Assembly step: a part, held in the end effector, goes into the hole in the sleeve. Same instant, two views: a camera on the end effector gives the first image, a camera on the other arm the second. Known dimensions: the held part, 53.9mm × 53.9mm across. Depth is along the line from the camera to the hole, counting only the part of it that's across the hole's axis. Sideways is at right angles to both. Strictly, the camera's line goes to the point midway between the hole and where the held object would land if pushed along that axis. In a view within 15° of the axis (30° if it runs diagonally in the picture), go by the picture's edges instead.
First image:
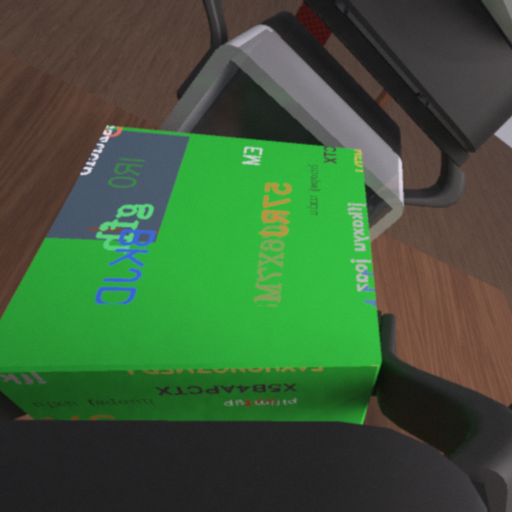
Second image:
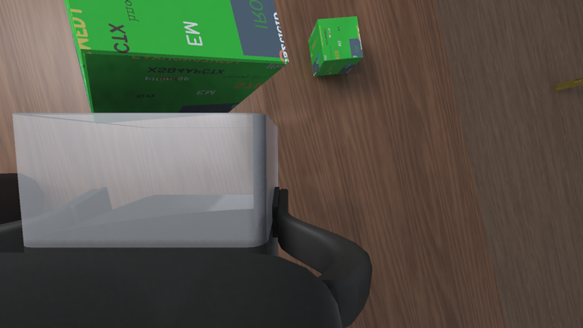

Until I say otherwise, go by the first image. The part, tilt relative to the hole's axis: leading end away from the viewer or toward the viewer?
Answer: Toward
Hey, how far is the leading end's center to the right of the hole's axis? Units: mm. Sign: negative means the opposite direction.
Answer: 0.1
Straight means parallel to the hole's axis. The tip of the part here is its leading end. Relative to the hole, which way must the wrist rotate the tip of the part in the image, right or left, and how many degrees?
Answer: Right, 12 degrees
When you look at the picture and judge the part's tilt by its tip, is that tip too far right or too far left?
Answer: The tip is too far left.
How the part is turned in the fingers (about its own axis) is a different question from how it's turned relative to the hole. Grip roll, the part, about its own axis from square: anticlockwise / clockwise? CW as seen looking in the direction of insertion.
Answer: Clockwise
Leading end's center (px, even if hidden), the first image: (251, 223)
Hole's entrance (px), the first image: (259, 206)
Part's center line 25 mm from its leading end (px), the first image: (240, 297)
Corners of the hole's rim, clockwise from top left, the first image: (231, 59), (393, 208), (278, 307), (122, 204)
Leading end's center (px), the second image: (185, 95)
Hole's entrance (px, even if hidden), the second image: (186, 123)
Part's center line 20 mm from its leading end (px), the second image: (171, 40)
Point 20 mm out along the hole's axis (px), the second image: (184, 64)
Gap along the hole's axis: 9.5 mm
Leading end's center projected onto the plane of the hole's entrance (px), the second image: (186, 123)
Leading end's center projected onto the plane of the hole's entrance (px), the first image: (259, 207)
